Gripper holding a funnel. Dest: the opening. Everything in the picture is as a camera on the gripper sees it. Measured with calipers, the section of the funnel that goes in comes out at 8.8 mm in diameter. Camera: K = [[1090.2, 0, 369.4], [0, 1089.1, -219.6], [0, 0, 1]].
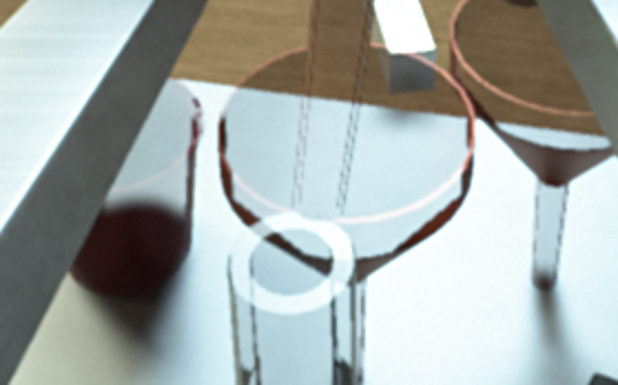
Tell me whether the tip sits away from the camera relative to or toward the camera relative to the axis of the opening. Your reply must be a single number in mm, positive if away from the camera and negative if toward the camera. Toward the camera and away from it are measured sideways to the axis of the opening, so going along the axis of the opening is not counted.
-4.7

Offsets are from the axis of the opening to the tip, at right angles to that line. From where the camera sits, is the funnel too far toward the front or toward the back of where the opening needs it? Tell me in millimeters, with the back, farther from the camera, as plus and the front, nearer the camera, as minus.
-4.7 mm

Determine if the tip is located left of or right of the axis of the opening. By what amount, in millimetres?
Right, 4.0 mm

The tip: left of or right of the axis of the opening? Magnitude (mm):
Right, 4.0 mm

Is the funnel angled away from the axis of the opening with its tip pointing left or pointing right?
Left

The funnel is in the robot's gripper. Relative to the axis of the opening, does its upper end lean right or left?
Right

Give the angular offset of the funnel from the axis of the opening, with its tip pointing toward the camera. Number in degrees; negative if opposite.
14

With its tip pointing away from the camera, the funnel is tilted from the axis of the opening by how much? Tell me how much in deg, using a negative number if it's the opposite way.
-14
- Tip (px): x=317, y=207
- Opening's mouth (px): x=291, y=260
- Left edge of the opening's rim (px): x=248, y=263
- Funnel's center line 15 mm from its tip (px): x=330, y=107
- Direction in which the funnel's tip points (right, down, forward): [-0.12, 0.98, 0.17]
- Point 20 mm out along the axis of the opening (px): x=287, y=156
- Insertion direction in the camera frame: [0.00, 0.91, 0.41]
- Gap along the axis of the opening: 14.8 mm
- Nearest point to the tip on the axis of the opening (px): x=288, y=184
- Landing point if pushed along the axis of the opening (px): x=319, y=285
